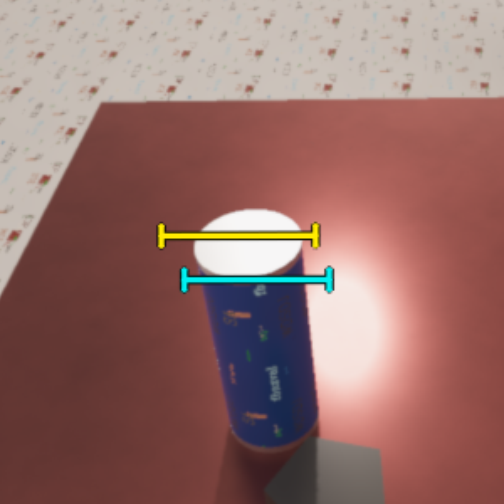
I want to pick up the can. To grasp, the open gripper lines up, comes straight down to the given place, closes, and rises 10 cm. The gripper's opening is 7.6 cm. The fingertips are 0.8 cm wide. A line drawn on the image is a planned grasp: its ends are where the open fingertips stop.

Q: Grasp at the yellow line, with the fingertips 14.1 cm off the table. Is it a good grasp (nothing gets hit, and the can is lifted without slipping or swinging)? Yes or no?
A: No
